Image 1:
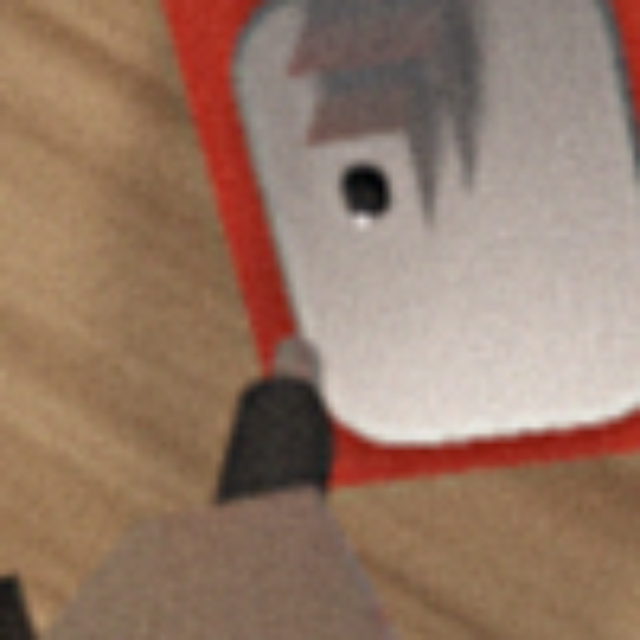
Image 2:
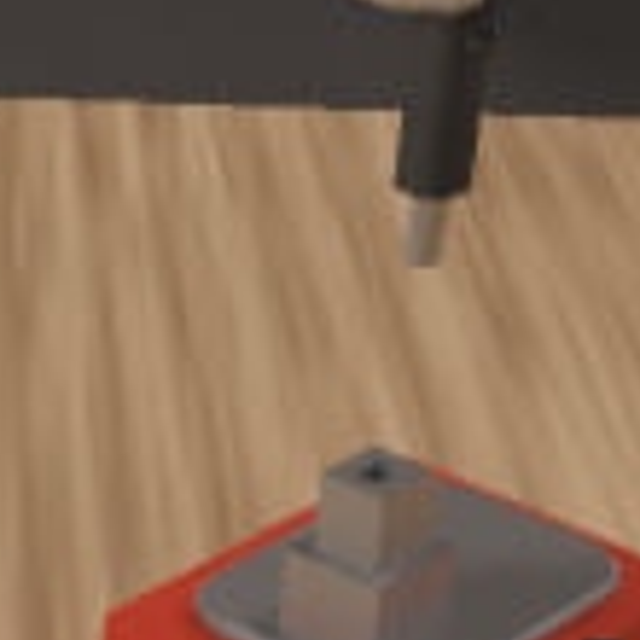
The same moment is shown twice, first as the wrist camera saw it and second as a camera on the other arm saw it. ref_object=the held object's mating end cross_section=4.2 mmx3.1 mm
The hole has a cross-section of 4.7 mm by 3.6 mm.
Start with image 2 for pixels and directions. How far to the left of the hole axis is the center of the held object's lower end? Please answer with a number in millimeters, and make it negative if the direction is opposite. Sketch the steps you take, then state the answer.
Leading end at (421, 261), hole at (379, 471)
Gap along the axis ≈ 22.9 mm
Pushed straight in, it lands at (399, 477)
Its miss has a component of 20.7 px right
Scale that way ≈ 10.31 px/mm
Offset = 20.7 / 10.31 = 2.0 mm
Answer: -2.0

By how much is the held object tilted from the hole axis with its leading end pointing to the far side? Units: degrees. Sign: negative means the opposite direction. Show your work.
If it were straight, the held object would be seen about 67° from end-on
It's seen about 69° from end-on
Its back end leans 69 - 67 = 2° to the far side, so its leading end points to the near side
Answer: -2

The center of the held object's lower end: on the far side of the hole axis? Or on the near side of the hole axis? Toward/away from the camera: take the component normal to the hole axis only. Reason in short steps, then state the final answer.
Image 2: leading end at (421, 261), hole at (379, 471)
Image 1: leading end at (300, 361), hole at (366, 191)
Let g be the gap along the axis, d the offset away from image 2's camera, and s the offset to the right in image 2
s ≈ 2.0 mm
In image 2 it looks 20.0 mm out along the axis: 0.89 g + 0.46 d = 20.0
In image 1 it looks -1.7 mm across the axis (right is positive): 0.85 d - 0.52 s = -1.7
Solving: g = 22.9 mm, d = -0.8 mm
Answer: Near side

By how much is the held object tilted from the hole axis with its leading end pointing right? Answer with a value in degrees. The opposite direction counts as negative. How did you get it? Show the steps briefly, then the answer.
Leading end at (421, 261)
20 mm back along its center line: (449, 55)
If it were straight, that would be at (443, 57)
The difference has a component of 6.4 px right
At about 11.08 px/mm, that's 6.4 / 11.08 = 0.6 mm
Its back end leans asin(0.6 / 20) = 2° that way, so its leading end points left
Answer: -2
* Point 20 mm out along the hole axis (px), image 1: (334, 328)
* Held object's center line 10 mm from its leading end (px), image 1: (281, 447)
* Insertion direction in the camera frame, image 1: [0.18, -0.48, 0.86]
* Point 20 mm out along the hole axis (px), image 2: (398, 284)
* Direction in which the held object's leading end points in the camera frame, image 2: [-0.09, 0.90, 0.42]
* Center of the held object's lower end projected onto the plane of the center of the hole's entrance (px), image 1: (339, 201)
